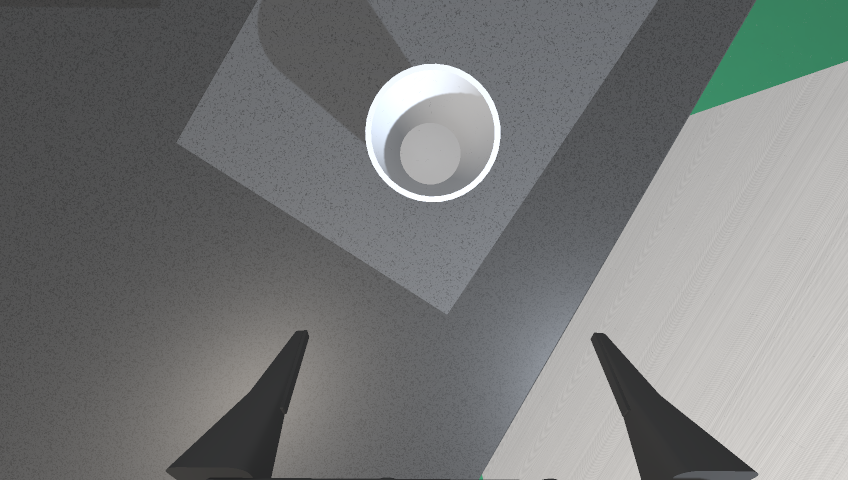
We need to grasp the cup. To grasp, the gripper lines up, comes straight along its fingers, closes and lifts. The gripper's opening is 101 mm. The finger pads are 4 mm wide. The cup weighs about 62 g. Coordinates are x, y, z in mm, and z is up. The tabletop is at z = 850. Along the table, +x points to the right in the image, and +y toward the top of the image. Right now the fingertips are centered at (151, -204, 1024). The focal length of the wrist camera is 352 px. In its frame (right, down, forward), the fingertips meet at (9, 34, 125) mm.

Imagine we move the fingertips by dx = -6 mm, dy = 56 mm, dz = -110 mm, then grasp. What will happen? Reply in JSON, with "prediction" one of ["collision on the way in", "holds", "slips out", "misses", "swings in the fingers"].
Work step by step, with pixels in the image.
Open fingertips: (351, 189) and (506, 190)
Their height above the table: 65 mm
Way in: clear.
The fingers overlap it by 16 mm from their tips.
They meet a corner or a slope.
That's too steep for friction to hold.
Answer: {"prediction": "slips out"}
